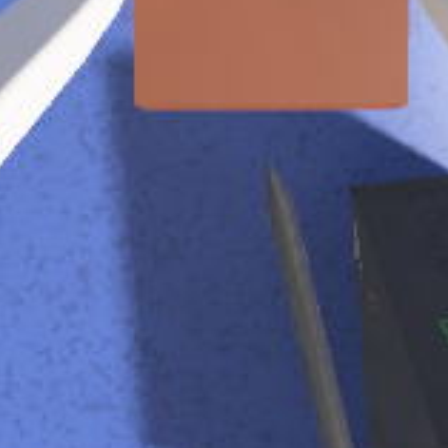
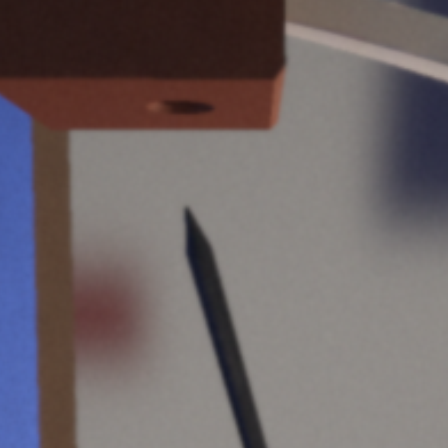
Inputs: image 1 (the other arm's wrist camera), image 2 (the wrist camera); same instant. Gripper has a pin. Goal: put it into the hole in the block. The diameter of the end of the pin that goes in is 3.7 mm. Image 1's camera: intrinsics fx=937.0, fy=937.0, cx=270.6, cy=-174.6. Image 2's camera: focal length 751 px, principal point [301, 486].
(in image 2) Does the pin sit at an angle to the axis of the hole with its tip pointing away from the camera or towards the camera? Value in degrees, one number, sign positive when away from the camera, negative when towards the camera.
-13.3
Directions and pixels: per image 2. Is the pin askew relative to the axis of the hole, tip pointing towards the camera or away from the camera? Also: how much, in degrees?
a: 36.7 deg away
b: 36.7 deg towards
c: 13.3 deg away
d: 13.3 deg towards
d
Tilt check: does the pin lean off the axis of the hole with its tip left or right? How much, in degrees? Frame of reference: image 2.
left, 14.0 deg
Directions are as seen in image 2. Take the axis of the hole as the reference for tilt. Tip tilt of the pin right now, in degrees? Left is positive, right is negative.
+14.0°
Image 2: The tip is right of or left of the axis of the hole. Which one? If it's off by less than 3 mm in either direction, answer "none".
none
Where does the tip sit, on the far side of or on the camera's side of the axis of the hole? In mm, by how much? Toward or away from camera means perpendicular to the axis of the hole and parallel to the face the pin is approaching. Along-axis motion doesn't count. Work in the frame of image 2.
far side, 0.4 mm
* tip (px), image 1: [269, 162]
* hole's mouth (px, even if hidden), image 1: [266, 77]
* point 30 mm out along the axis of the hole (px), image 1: [266, 301]
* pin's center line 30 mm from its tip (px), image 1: [327, 406]
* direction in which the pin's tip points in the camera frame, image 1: [-0.24, -0.96, 0.15]
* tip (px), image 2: [186, 206]
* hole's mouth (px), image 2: [181, 107]
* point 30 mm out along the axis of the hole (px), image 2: [192, 358]
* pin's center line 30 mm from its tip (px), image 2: [246, 417]
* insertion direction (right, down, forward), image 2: [-0.01, -0.96, -0.28]
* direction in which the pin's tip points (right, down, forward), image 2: [-0.21, -0.83, -0.51]
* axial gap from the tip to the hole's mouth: 11.2 mm
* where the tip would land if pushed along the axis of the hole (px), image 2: [181, 108]
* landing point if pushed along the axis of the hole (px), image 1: [269, 77]
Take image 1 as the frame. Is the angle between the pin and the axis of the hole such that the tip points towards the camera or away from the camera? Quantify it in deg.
away, 13.3 deg
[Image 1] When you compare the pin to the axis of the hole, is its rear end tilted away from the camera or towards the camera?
towards
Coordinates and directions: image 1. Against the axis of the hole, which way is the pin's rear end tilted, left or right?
right
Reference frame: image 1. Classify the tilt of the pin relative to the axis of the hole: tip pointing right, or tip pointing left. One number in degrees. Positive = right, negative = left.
-14.0
